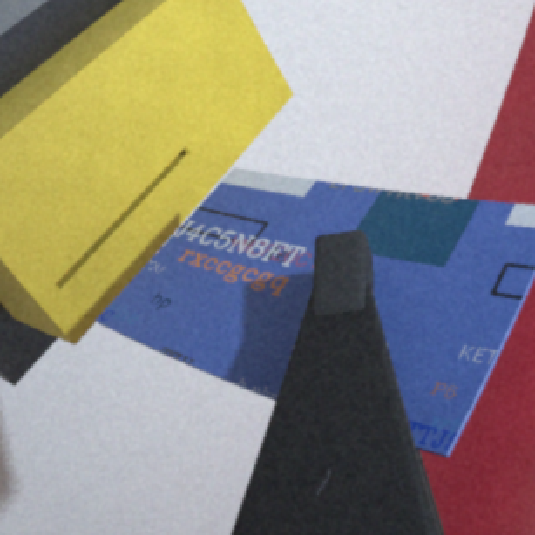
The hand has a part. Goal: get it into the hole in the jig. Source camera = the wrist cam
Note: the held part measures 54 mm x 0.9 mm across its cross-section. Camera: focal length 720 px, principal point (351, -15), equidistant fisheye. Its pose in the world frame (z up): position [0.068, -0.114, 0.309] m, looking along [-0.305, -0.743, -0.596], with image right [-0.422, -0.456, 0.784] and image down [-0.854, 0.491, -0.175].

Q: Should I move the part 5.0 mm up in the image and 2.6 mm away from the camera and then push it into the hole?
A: No. Tilt the part's tail end 6 degrees up in the image and 4 degrees toward the camera, pivoting on its leading end. Then make that move, and push it straight in.
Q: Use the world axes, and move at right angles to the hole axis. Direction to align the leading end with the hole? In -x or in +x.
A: +x
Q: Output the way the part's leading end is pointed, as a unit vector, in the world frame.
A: [0.13, -0.03, -0.99]
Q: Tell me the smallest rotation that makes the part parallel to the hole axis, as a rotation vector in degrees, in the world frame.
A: [2, 7, 0]
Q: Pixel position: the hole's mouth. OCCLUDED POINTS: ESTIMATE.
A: (126, 215)
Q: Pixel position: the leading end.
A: (168, 241)
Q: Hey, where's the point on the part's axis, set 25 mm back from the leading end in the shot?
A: (245, 262)
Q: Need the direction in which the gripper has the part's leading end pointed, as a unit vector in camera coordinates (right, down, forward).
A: [-0.82, 0.05, 0.58]
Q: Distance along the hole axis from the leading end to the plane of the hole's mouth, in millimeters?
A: 22.8 mm
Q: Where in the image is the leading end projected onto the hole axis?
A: (179, 221)
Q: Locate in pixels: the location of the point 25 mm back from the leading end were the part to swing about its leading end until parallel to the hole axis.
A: (240, 250)
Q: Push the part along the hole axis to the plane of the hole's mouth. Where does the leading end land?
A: (116, 233)
